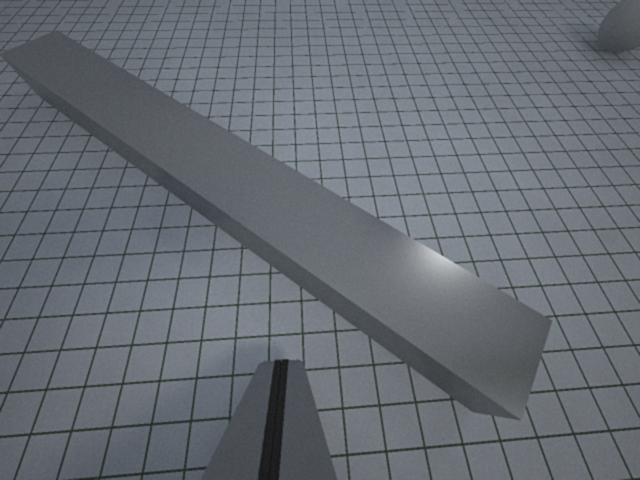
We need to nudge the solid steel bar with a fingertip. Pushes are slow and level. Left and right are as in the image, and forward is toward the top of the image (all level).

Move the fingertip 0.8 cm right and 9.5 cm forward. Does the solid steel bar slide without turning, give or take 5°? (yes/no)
no

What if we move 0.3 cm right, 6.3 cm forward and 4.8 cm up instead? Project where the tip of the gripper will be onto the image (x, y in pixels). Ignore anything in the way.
(289, 107)

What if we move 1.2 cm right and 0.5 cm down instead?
(318, 370)

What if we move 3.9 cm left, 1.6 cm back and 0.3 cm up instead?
(138, 430)

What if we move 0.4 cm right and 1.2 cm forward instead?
(295, 329)

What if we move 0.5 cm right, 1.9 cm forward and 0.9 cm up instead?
(298, 302)
